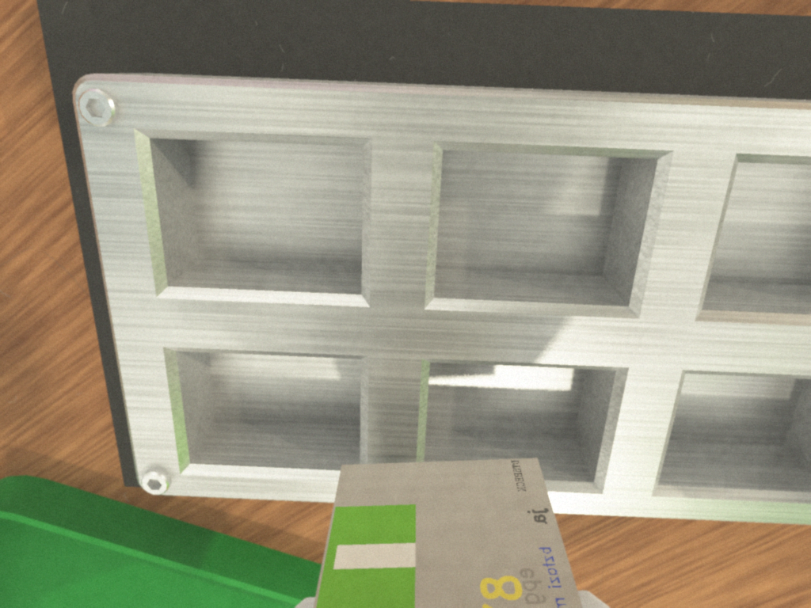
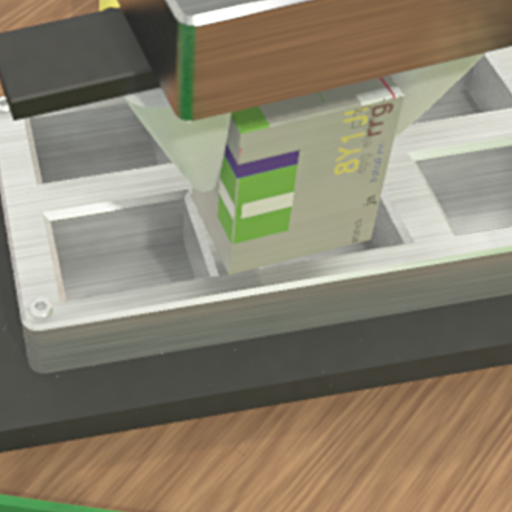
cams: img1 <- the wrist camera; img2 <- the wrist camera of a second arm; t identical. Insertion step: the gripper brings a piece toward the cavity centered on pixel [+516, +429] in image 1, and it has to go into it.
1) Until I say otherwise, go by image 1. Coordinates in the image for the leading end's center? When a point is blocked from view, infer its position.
[441, 516]
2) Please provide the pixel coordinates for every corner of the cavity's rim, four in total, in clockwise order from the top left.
[430, 366], [618, 374], [596, 487], [423, 479]
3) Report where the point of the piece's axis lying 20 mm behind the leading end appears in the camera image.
[445, 599]
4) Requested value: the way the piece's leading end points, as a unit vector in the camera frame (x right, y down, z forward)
[0.02, -0.38, 0.93]
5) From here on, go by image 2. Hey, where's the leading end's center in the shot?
[278, 219]
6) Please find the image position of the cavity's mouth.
[317, 211]
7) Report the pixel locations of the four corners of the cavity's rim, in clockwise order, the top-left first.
[234, 186], [366, 164], [405, 239], [263, 263]
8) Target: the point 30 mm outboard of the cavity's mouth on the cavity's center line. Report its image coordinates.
[330, 134]
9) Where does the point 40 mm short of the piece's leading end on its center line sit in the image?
[293, 104]
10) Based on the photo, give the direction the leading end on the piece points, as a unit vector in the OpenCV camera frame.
[0.08, 0.68, 0.72]
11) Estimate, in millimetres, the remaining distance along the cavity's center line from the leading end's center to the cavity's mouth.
14.2 mm
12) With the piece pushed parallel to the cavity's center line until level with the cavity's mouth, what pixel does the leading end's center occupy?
[273, 253]
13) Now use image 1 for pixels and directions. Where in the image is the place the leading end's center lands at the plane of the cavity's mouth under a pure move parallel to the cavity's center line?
[439, 471]
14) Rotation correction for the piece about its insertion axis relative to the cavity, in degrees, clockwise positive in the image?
+6
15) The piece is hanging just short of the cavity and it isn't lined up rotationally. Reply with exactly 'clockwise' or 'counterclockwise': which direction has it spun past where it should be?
counterclockwise
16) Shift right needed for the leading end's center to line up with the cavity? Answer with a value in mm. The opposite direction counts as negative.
18.3
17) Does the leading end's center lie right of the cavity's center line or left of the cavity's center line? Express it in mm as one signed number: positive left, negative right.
18.3
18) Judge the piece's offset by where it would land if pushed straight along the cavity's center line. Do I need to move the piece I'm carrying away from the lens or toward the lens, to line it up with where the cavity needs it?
I need to move it toward the lens.
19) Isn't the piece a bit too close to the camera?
No
